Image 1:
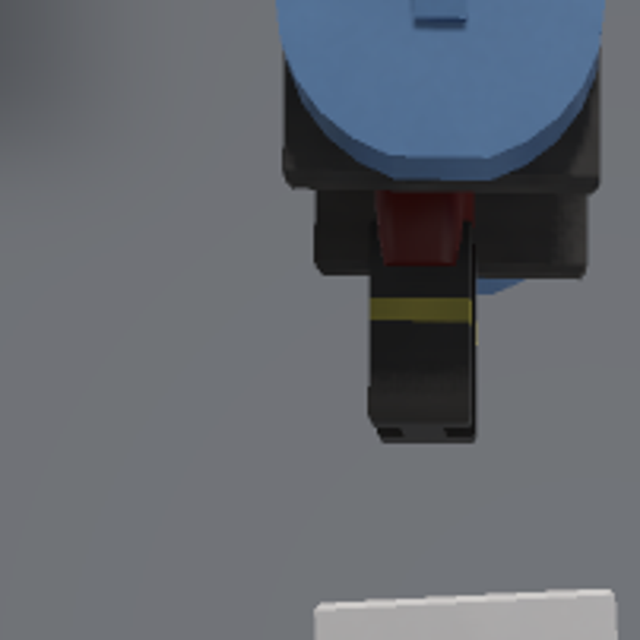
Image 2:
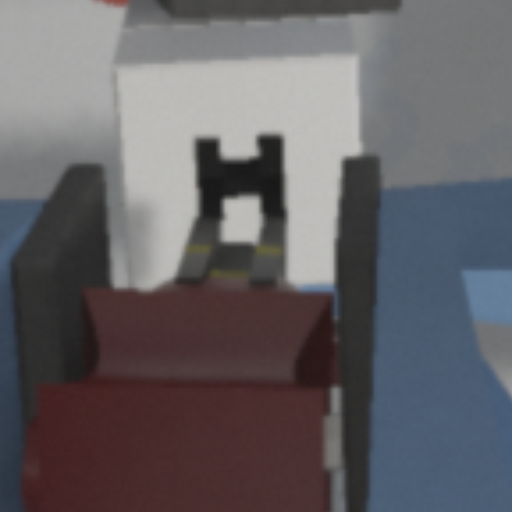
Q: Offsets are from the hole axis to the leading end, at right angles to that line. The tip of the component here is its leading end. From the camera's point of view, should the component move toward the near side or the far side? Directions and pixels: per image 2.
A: Toward the near side.
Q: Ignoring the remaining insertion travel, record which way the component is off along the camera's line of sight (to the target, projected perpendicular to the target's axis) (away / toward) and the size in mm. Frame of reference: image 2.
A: Away, 2.2 mm
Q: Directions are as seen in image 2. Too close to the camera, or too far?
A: Too far.
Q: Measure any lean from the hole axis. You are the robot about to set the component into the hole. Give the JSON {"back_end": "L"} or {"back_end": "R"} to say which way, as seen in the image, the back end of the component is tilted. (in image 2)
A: {"back_end": "L"}
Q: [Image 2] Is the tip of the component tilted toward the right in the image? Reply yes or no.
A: yes
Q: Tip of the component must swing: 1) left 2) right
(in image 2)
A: 1
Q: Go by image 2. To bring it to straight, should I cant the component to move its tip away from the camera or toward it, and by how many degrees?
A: Tip toward the camera, 3°
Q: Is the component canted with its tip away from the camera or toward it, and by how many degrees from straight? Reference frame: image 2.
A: Tip away from the camera, 3°
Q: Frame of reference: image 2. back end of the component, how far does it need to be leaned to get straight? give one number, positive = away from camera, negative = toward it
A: +3°
